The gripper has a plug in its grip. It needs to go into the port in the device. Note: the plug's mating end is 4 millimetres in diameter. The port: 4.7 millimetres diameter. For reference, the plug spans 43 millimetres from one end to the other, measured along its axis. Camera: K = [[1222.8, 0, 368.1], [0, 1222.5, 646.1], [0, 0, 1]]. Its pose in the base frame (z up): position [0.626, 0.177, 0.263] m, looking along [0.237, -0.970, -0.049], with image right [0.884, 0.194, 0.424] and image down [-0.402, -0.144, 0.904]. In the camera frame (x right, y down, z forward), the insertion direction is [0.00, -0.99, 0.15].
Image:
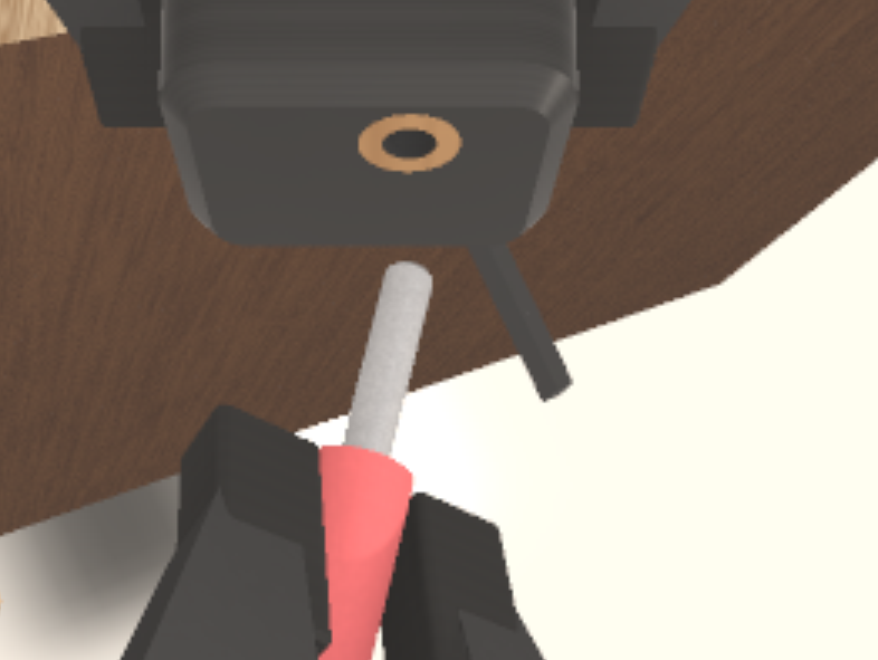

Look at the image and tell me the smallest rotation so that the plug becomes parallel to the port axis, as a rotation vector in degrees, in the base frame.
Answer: [3, 14, 1]
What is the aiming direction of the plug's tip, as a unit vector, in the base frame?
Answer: [0.64, -0.05, -0.77]
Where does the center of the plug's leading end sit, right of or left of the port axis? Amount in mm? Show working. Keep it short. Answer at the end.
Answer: Tip at [411, 271], port at [409, 144]
Gap along the axis ≈ 11.3 mm
Pushed straight in, it lands at [410, 144]
Its miss has a component of 0.9 px right
Scale that way ≈ 11.9 px/mm
Offset = 0.9 / 11.9 = 0.1 mm
=> right, 0.1 mm
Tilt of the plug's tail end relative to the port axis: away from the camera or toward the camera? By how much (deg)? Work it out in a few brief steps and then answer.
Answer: If it were straight, the plug would be seen about 64° from end-on
It's seen about 59° from end-on
Its tail end leans 64 - 59 = 5° toward the camera, so its tip points away from the camera
=> toward, 5°
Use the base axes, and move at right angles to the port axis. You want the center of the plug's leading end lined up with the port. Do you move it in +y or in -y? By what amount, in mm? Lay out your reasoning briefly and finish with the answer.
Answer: Move right ≈ -0.1 mm, along [0.88, 0.23, 0.42]
Move away from the camera ≈ -0.1 mm, along [0.21, -0.97, 0.10]
y: -0.1 × 0.23 + -0.1 × -0.97 = 0.1 mm
=> +y, 0.1 mm
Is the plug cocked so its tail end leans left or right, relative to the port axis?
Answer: left
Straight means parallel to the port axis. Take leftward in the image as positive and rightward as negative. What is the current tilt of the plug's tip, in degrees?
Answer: -13°
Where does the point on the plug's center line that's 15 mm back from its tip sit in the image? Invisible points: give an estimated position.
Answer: [370, 435]
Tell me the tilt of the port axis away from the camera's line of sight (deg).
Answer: 59°
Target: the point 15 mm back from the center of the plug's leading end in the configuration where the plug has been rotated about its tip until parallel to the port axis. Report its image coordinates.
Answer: [411, 446]
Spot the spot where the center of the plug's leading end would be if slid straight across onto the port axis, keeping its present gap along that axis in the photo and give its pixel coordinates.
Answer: [410, 270]
